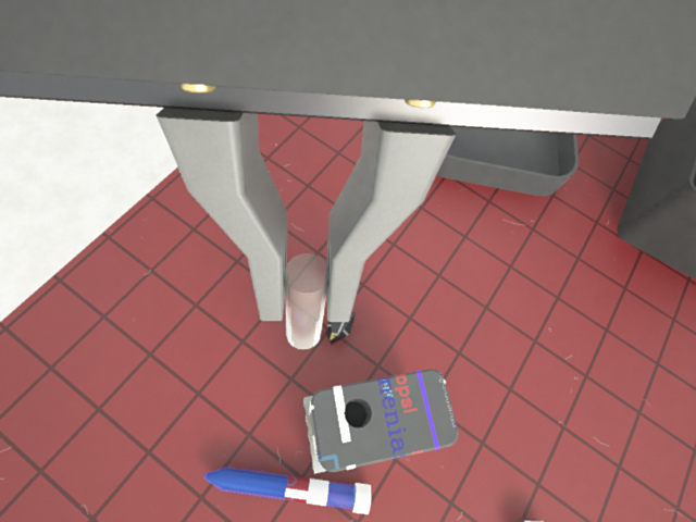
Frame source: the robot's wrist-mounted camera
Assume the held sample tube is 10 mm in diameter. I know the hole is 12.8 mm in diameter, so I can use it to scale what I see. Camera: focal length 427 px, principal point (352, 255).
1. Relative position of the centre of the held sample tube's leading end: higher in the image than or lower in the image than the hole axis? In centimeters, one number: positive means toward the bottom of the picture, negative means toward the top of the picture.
-1.76
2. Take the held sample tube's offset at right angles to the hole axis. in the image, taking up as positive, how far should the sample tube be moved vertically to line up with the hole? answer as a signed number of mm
-17.6 mm
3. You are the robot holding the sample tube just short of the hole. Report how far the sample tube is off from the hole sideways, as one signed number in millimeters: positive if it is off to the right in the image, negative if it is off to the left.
-25.7 mm
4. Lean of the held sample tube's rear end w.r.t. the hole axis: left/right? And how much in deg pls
1° right
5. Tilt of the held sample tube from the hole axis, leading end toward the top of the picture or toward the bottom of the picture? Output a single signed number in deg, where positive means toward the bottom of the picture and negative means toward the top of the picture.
7
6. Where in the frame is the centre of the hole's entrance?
(357, 413)
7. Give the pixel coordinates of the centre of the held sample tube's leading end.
(303, 334)
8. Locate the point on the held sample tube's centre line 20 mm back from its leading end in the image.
(305, 307)
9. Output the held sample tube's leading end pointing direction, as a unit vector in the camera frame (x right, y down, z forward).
[-0.12, 0.51, 0.85]
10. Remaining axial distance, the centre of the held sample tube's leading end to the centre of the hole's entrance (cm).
Unclear from nearly end-on: probably 6.30 to 8.40 cm. A look from the side would settle it.
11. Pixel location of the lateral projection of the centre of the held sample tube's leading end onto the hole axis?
(390, 396)
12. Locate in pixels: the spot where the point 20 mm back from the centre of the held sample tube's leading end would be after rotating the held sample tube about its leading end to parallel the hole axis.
(303, 316)
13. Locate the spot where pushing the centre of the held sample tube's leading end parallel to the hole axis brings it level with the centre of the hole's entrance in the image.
(302, 372)
